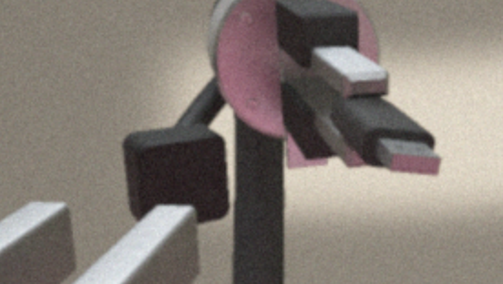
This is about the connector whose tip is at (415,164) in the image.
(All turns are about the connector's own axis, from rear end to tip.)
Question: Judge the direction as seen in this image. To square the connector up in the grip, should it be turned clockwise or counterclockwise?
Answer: counterclockwise

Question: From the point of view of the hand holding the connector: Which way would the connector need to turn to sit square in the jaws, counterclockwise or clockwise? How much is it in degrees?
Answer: clockwise, 12°

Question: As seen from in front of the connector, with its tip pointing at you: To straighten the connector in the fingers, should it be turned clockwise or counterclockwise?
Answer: counterclockwise
